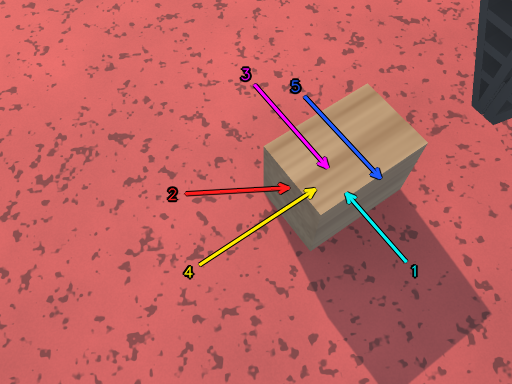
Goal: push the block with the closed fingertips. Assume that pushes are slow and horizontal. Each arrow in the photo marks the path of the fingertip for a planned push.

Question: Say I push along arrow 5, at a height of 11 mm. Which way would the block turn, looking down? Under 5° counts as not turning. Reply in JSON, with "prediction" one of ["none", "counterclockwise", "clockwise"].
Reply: {"prediction": "clockwise"}
